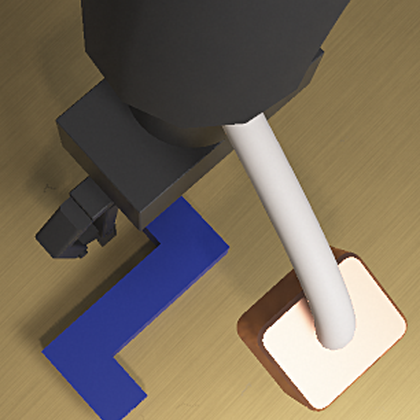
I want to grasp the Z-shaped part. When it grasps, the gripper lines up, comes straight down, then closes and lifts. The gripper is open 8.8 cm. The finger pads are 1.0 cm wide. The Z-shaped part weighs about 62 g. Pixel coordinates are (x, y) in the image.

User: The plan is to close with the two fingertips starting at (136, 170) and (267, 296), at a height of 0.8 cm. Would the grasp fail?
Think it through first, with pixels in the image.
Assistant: Way in: clear.
The fingers overlap it by 1.2 cm from their tips.
Width at the pads: 4.8 cm
Once gripped, the pads press on it about 5° from head-on.
Weight: about 62 g
Center of mass: (136, 301), 4.8 cm horizontally from the middle of where it's gripped
The pads can hold that.
Answer: No.
